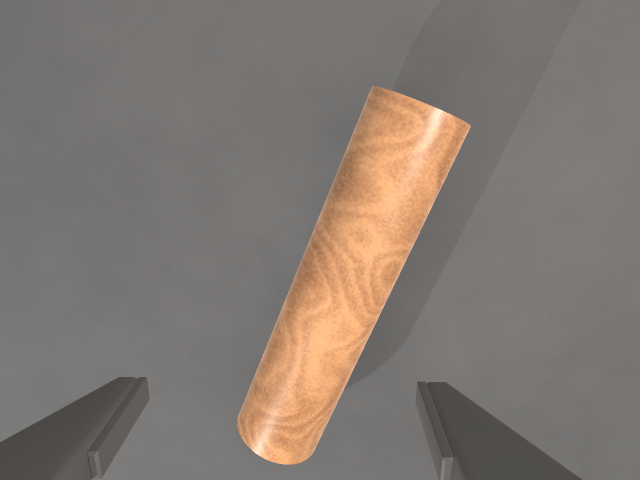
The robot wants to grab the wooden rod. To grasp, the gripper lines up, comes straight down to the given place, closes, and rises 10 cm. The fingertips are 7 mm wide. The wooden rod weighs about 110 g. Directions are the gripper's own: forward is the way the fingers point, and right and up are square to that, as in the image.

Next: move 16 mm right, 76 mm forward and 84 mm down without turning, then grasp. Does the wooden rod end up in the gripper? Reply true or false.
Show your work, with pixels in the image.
Open fingertips: (265, 439) and (404, 442)
Their height above the table: 18 mm
Way in: clear.
The fingers overlap it by 16 mm from their tips.
They only catch its edge, so the first finger pushes it aside.
Answer: false
